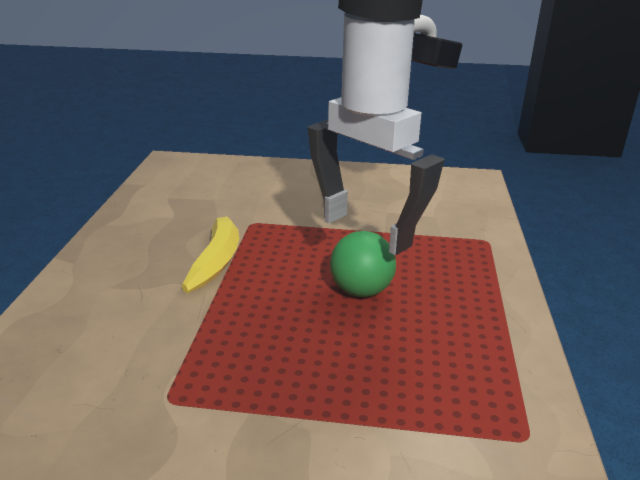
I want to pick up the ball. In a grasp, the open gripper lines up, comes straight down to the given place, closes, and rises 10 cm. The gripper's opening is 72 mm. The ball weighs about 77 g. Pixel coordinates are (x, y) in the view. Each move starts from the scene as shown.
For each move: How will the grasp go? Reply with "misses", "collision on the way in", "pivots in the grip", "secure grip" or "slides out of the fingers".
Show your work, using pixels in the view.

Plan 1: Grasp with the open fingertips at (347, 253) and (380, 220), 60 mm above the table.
Way in: clear.
The fingers overlap it by 2 mm from their tips.
They meet a corner or a slope.
That's too steep for friction to hold.
Answer: slides out of the fingers

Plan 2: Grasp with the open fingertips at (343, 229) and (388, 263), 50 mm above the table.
Way in: clear.
The fingers overlap it by 12 mm from their tips.
They meet a corner or a slope.
That's too steep for friction to hold.
Answer: slides out of the fingers

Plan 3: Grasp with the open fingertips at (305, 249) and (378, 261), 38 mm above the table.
Way in: a finger hits the ball at (381, 242).
Answer: collision on the way in
